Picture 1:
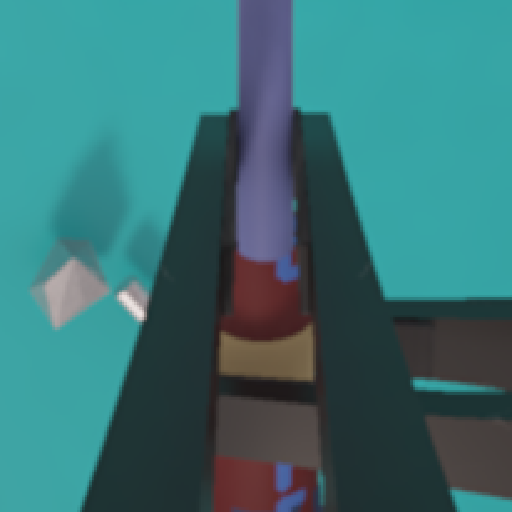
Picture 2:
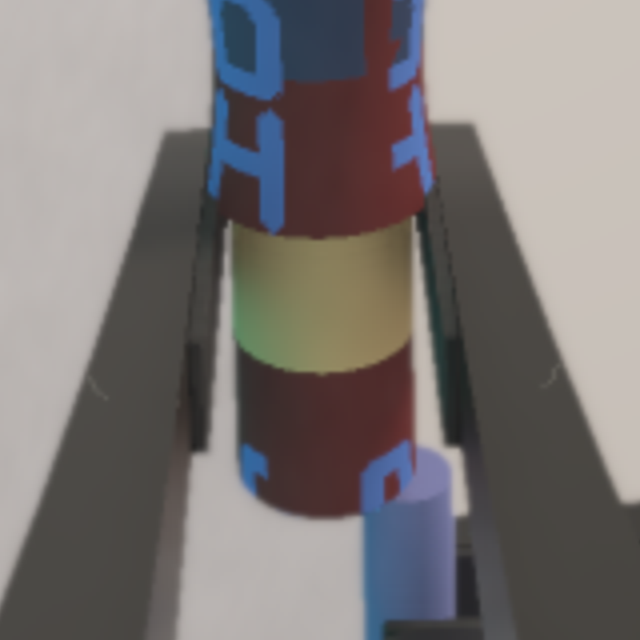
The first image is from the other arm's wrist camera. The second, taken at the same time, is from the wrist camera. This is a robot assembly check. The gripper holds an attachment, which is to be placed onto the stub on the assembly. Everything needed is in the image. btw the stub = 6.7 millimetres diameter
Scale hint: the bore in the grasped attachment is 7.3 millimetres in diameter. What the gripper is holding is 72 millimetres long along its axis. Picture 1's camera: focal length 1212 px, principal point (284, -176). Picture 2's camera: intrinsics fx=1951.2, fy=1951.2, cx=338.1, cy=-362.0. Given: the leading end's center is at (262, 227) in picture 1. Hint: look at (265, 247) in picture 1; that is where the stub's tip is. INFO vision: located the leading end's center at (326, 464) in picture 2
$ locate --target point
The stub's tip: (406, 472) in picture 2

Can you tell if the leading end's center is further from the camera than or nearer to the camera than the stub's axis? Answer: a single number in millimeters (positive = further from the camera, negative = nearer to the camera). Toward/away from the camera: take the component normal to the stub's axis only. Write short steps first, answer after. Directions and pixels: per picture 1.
Picture 1: leading end at (262, 227), stub at (265, 247)
Picture 2: leading end at (326, 464), stub at (406, 472)
Let g be the gap along the axis, d the offset away from picture 1's camera, and s the offset to the right in picture 1
s ≈ -0.4 mm
In picture 1 it looks -2.5 mm out along the axis: 0.9 g - 0.44 d = -2.5
In picture 2 it looks -5.9 mm across the axis (right is positive): -1.0 d - 0.05 s = -5.9
Solving: g = 0.1 mm, d = 5.9 mm
So: 5.9
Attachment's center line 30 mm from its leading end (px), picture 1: (262, 446)
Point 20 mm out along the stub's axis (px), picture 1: (265, 400)
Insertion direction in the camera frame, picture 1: [0.00, -0.99, -0.13]
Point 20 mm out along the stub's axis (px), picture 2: (403, 221)
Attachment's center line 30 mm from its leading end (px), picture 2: (318, 85)
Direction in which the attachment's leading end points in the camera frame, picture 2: [0.02, 0.98, 0.21]
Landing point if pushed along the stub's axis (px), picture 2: (326, 466)
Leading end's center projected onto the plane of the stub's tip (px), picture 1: (262, 226)
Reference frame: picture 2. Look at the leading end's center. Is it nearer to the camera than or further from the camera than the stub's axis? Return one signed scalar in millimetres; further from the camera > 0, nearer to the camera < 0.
0.8
